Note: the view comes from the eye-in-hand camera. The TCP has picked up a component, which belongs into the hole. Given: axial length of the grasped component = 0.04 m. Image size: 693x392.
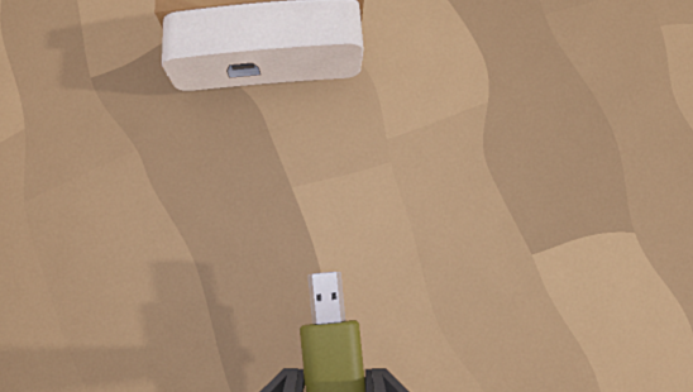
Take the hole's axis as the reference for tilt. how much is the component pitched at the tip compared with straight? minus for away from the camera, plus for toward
+3.4°
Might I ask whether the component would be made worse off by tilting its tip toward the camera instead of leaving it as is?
Yes
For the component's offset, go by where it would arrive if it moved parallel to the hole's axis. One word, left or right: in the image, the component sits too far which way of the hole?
right
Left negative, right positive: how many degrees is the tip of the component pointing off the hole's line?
-1.7°
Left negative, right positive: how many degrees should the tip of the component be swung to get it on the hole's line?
1.7°
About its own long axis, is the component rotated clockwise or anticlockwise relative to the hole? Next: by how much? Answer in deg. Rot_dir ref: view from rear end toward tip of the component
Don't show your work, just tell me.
anticlockwise, 0.9°
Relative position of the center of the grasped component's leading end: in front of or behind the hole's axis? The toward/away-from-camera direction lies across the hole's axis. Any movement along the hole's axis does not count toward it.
in front
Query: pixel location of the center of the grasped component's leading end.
(324, 273)
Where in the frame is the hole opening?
(243, 70)
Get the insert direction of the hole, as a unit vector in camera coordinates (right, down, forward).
[-0.07, -0.99, 0.11]
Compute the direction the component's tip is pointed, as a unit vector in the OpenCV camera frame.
[-0.10, -0.99, 0.05]
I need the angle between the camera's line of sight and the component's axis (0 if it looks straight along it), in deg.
87.6°
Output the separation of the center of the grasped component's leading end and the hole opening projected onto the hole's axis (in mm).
60 mm
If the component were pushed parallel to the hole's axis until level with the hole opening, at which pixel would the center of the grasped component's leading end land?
(309, 48)
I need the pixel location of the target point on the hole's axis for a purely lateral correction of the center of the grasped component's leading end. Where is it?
(251, 282)
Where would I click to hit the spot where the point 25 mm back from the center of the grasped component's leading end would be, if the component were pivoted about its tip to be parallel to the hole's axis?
(331, 377)
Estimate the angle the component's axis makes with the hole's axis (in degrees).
3.8°
